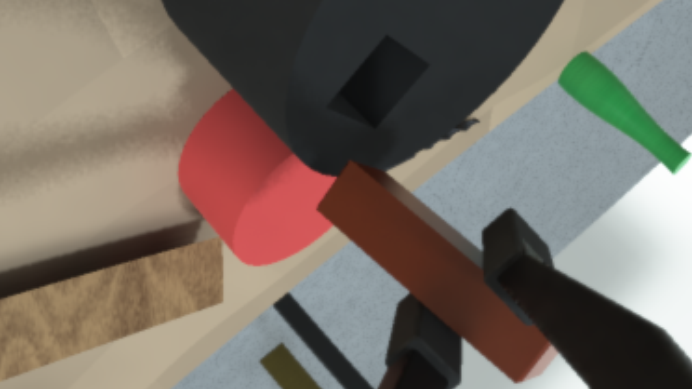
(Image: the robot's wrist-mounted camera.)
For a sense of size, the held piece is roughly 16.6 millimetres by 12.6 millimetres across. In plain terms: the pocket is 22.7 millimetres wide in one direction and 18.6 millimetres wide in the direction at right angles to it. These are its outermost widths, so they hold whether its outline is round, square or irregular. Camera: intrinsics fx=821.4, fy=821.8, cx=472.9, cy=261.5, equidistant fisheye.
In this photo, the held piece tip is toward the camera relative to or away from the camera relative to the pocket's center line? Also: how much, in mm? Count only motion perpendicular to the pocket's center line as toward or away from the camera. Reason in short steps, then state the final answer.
Tip at (349, 188), pocket at (380, 84)
Gap along the axis ≈ 7.3 mm
Pushed straight in, it lands at (328, 166)
Its miss has a component of 21.0 px away from the camera
Scale that way ≈ 2.2 px/mm
Offset = 21.0 / 2.2 = 9.5 mm
So: away, 9.5 mm
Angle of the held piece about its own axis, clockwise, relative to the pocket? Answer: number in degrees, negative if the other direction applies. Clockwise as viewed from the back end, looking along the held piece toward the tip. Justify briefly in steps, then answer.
Across its tip, its midline runs from (335, 208) to (364, 166)
Matched to the pocket, that would run from (335, 208) to (364, 166)
So it's rolled about 0°
So: 0
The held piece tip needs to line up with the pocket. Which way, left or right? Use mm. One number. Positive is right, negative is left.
19.9
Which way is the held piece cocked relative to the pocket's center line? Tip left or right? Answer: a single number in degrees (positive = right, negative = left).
-5
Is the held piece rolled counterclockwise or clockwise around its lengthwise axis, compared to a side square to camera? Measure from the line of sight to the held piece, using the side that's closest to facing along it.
counterclockwise
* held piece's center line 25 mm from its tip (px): (434, 259)
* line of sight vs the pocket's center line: 61°
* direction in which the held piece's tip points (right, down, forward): [-0.74, -0.61, 0.28]
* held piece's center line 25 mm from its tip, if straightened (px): (426, 268)
